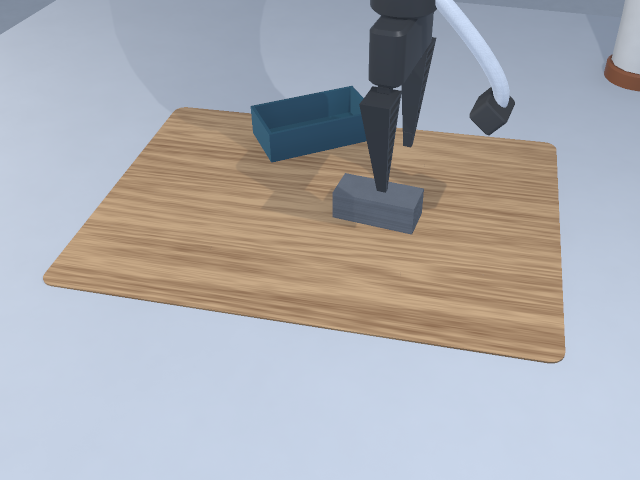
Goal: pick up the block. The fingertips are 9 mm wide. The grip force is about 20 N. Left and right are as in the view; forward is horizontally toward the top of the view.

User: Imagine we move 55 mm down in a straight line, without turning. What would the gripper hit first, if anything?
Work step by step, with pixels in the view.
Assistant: Path of the gripper's tip: (395, 166) to (393, 210)
Height above the table: 65 mm to 10 mm
Nothing is in the way.
Answer: Nothing
